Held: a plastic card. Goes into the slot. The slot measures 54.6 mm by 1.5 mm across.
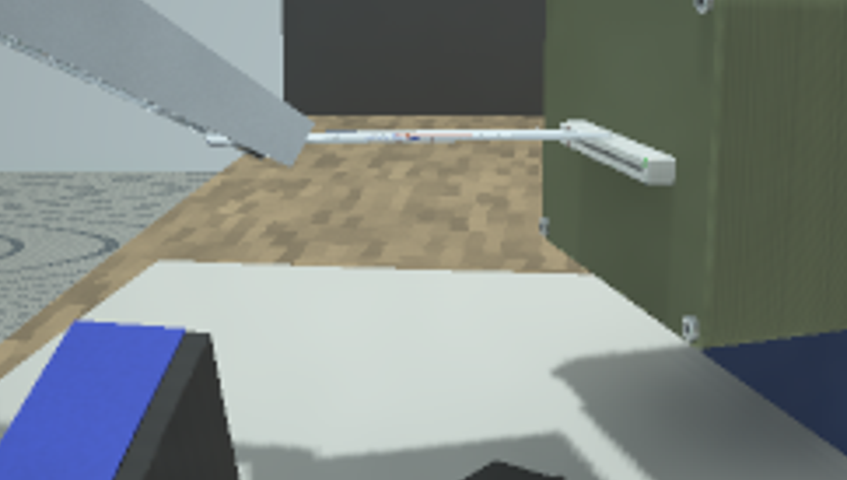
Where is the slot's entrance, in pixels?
(599, 150)
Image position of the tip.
(574, 133)
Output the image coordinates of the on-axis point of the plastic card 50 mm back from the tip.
(365, 136)
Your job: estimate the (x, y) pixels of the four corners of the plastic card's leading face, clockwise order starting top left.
(541, 128), (613, 134), (613, 138), (541, 132)
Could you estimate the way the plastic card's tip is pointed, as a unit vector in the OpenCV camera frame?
[0.92, -0.04, 0.39]
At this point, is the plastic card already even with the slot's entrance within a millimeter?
No
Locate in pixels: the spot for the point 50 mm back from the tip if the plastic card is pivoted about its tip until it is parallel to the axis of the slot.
(366, 142)
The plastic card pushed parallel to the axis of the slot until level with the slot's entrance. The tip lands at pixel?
(618, 131)
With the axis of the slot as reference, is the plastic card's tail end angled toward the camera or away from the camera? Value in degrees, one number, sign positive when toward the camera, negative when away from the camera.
-1
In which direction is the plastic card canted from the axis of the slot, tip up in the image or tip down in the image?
Down
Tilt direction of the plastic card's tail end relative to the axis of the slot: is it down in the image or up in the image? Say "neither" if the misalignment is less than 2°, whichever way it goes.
neither
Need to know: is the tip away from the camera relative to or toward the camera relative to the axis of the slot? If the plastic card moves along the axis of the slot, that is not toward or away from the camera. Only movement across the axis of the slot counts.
Toward
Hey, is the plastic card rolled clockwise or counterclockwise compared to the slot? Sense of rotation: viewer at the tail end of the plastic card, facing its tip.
Counterclockwise
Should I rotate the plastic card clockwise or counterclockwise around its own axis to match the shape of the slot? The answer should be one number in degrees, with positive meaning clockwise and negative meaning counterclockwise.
7
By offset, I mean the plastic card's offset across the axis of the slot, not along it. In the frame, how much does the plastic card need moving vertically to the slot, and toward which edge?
5 mm, toward the bottom edge
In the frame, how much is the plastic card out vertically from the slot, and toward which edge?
5 mm, toward the top edge
